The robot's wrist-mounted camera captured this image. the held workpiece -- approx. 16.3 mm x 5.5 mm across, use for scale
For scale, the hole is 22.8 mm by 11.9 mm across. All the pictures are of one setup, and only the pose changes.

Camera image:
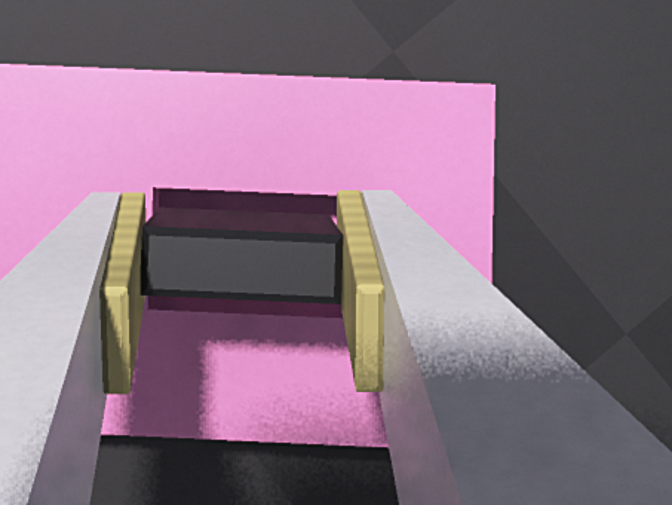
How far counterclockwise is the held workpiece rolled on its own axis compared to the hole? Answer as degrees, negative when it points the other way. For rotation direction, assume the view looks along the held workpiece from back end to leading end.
0
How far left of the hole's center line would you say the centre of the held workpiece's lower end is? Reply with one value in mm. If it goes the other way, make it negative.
2.1
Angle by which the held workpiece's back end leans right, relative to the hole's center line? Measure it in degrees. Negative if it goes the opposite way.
0
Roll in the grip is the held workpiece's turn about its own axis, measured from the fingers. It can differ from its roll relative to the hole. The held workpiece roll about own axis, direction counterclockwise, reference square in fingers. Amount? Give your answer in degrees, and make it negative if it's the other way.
-3
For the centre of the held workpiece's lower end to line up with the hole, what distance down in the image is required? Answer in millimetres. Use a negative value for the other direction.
1.7
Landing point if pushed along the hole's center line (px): (243, 235)

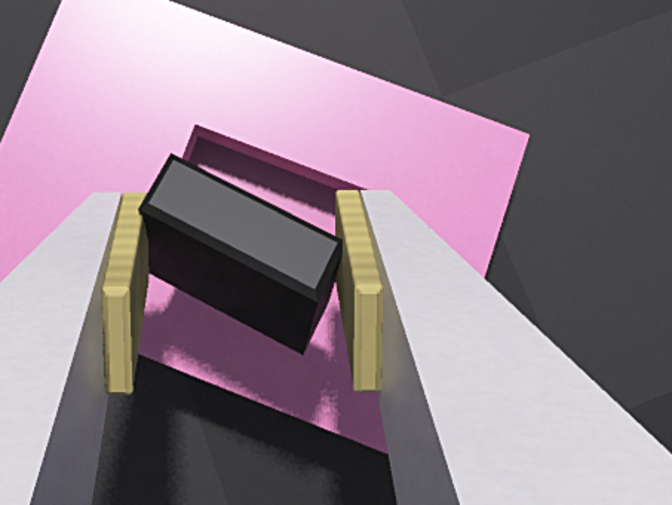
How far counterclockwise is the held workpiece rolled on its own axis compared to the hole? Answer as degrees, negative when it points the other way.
-7
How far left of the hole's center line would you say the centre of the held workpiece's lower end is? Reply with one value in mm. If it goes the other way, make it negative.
3.8
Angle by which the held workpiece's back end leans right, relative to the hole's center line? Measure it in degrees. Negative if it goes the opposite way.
1
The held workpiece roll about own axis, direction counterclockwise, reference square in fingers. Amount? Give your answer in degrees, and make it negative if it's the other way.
-28
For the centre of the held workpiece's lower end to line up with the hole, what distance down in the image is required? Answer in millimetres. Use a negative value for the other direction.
-7.9
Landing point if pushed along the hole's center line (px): (238, 292)

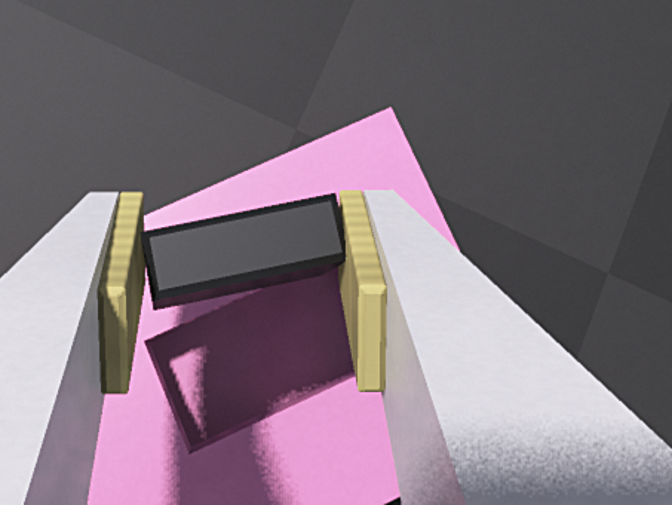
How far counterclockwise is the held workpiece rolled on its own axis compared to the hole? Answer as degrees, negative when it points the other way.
-12
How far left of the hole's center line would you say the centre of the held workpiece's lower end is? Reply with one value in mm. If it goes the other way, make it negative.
3.9
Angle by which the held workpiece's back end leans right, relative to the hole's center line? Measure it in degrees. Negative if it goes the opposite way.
2
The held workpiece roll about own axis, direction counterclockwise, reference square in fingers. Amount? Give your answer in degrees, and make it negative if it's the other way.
11
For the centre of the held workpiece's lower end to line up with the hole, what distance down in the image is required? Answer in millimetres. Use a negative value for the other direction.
7.9
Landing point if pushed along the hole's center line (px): (230, 270)

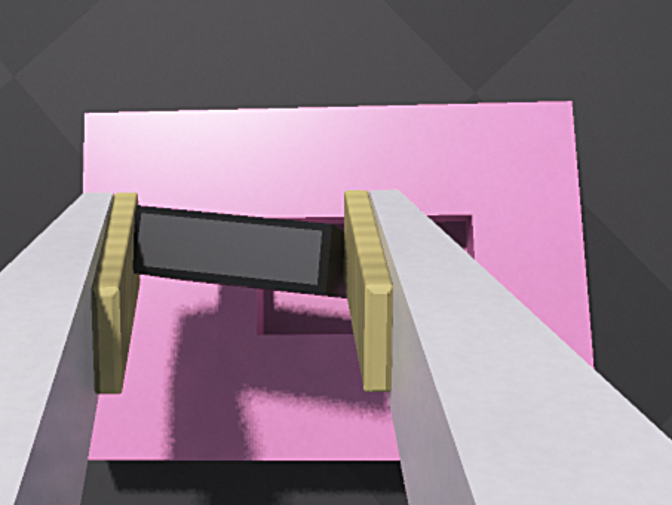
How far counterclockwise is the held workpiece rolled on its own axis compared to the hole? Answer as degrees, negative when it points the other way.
-7
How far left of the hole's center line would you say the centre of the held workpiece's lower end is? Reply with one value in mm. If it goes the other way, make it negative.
9.0
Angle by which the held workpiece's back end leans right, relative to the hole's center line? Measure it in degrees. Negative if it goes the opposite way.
-6
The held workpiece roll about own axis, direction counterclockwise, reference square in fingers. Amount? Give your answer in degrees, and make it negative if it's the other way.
-7
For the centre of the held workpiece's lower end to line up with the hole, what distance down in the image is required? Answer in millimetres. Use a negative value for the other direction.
0.9
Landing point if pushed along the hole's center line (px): (278, 266)

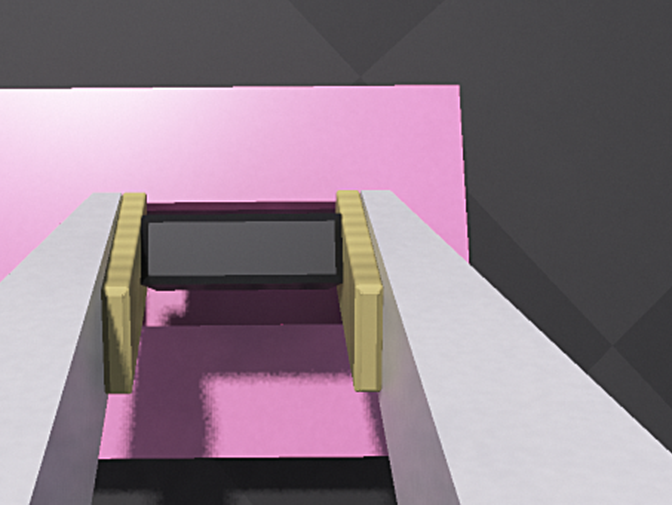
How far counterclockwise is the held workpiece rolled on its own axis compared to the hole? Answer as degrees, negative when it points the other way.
0
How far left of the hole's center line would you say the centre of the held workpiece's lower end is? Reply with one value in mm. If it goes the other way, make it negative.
0.0
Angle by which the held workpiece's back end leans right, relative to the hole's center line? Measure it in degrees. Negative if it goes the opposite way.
0
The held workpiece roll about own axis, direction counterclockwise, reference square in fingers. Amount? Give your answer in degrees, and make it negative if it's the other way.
0
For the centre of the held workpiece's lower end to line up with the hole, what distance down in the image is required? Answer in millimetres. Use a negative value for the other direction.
0.0
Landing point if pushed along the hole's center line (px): (241, 262)

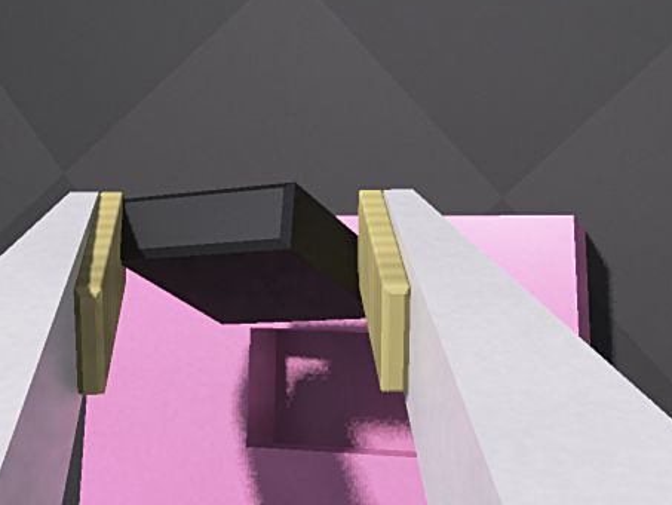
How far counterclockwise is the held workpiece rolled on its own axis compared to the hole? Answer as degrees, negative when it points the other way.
2
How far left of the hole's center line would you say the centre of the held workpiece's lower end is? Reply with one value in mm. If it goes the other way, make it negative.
0.6
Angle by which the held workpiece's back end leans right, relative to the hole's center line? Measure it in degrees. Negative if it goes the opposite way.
-8
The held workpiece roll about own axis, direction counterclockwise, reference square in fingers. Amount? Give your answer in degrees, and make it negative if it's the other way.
-7
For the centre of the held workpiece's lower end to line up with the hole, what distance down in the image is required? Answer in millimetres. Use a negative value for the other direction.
8.8
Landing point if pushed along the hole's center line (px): (345, 302)

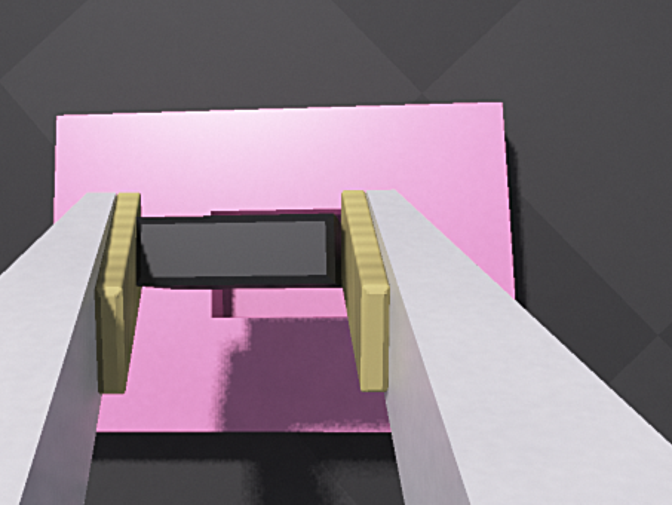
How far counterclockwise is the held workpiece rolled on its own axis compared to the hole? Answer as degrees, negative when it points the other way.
0
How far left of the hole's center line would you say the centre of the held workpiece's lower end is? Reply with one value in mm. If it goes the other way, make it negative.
2.9
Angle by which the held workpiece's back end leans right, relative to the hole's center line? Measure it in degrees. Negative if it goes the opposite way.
0
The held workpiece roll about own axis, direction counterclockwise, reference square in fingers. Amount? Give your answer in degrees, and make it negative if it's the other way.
0
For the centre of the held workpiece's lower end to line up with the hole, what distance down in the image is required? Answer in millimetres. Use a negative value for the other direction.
-0.5
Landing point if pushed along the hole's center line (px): (284, 266)

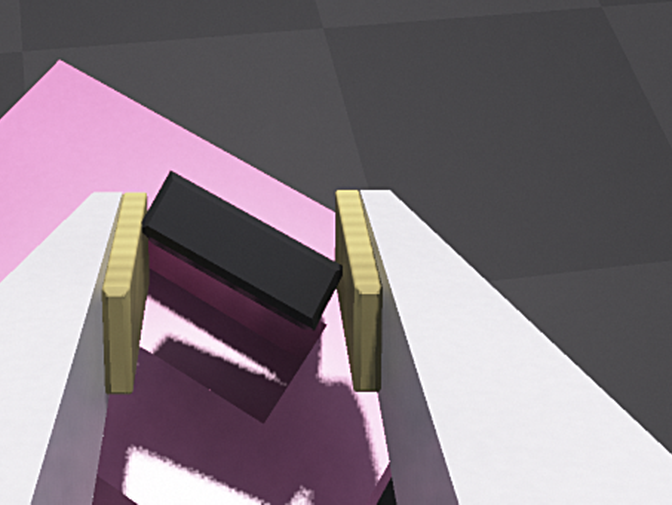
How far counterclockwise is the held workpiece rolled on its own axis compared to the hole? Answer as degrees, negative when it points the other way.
4
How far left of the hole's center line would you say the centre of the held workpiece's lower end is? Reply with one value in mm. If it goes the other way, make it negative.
-3.9
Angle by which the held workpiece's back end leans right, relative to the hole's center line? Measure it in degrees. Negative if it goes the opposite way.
-1
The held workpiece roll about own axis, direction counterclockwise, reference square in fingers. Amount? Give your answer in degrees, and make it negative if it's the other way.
-29
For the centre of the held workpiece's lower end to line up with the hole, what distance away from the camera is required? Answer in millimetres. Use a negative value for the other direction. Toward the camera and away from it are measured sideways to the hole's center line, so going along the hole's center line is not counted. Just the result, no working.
-3.5
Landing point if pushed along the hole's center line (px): (238, 283)
